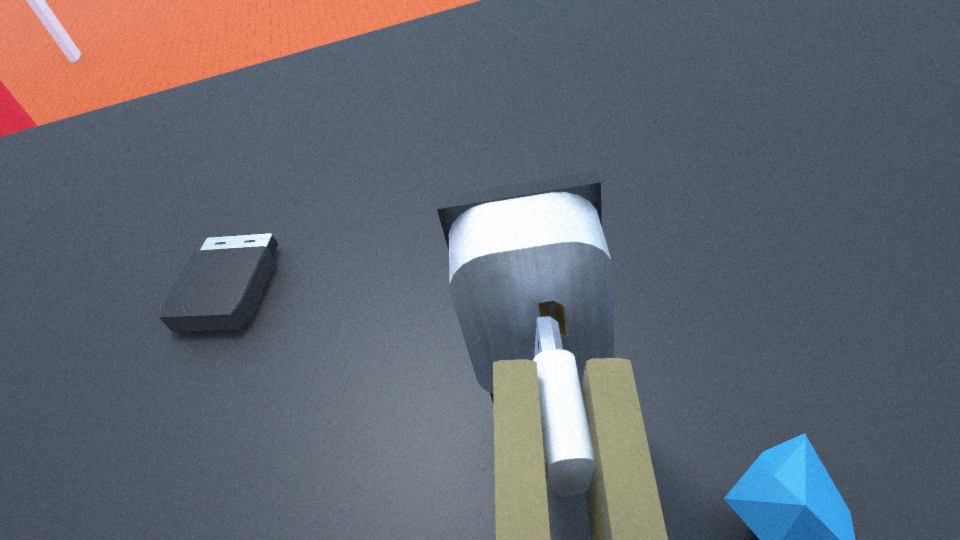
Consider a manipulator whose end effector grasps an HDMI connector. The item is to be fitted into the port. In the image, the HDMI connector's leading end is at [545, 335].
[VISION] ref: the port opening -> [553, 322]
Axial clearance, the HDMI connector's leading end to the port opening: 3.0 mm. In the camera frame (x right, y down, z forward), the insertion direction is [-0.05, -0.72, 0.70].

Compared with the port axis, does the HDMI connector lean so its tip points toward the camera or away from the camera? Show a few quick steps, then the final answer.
Tip at [545, 335]
30 mm back along its center line: [568, 471]
If it were straight, that would be at [567, 468]
The difference has a component of 2.6 px away from the camera
At about 2.45 px/mm, that's 2.6 / 2.45 = 1.1 mm
Its tail end leans asin(1.1 / 30) = 2° that way, so its tip points toward the camera
Answer: Toward
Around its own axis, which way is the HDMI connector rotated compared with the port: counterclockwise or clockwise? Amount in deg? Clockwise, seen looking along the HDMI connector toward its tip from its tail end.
Clockwise, 8°
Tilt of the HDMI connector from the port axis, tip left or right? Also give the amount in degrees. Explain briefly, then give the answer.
Tip at [545, 335]
30 mm back along its center line: [568, 471]
If it were straight, that would be at [567, 468]
The difference has a component of 0.5 px right
At about 5.59 px/mm, that's 0.5 / 5.59 = 0.1 mm
Its tail end leans asin(0.1 / 30) = 0° that way
Answer: 0°
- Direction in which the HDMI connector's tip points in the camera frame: [-0.06, -0.74, 0.67]
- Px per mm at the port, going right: 4.6
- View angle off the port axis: 52°
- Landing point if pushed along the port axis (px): [544, 324]
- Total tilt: 2°
